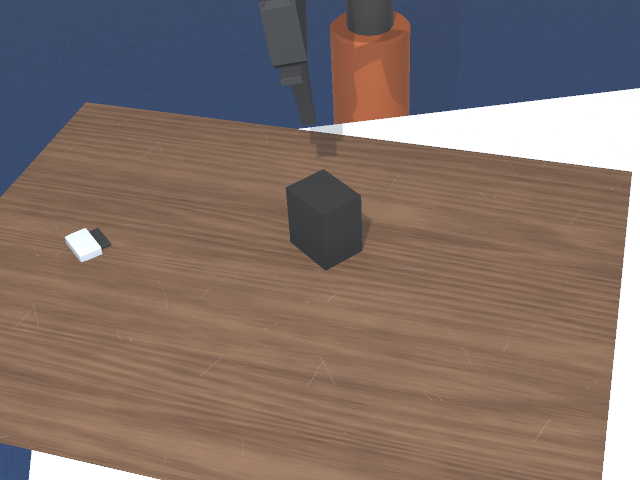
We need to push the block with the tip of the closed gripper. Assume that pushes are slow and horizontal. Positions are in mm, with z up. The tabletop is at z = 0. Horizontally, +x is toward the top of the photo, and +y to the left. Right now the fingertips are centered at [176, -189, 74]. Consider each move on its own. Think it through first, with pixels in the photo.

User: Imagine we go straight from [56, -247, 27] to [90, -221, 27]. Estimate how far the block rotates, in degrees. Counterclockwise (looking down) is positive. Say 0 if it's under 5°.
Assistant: Center of mass: [324, 219]
Path: [384, 250] to [350, 224]
Looking along the push, its line passes 13 mm right of the center of mass.
Pushing on the right turns it counterclockwise.
Answer: 19

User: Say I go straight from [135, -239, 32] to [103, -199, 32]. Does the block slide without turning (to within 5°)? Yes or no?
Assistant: Center of mass: [324, 219]
Path: [370, 186] to [323, 211]
Looking along the push, its line passes 6 mm right of the center of mass.
Pushing on the right turns it counterclockwise.
Answer: No

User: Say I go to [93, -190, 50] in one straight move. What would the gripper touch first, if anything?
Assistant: Path of the gripper's tip: [309, 122] to [312, 202]
Height above the table: 74 mm to 50 mm
After 56 mm, a finger hits the block at [307, 176].
Answer: The block

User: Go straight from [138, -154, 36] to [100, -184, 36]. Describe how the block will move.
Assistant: Center of mass: [324, 219]
Path: [270, 184] to [304, 210]
Looking along the push, its line passes 10 mm right of the center of mass.
Pushing on the right turns it counterclockwise.
Answer: It slides, and turns counterclockwise by about 20° (seen from above).

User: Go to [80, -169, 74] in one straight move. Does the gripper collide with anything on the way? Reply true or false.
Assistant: Path of the gripper's tip: [309, 122] to [283, 188]
Height above the table: 74 mm to 74 mm
Nothing is in the way.
Answer: false

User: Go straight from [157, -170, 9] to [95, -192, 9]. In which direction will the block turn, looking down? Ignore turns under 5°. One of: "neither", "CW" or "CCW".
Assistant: Center of mass: [324, 219]
Path: [291, 195] to [316, 239]
Looking along the push, its line passes 8 mm right of the center of mass.
Pushing on the right turns it counterclockwise.
Answer: CCW

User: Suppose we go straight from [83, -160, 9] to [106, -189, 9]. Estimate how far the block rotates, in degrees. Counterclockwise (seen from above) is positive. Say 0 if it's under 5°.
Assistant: Center of mass: [324, 219]
Path: [277, 250] to [313, 231]
Looking along the push, its line passes 14 mm left of the center of mass.
Pushing on the left turns it clockwise.
Answer: -37

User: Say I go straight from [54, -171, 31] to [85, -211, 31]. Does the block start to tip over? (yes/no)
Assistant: Center of mass: [324, 219]
Path: [288, 251] to [338, 224]
The push is 31 mm up, and the edge of the base is 23 mm past the center of mass.
Tipping takes table friction over about 0.7, and most tables have less.
Answer: no
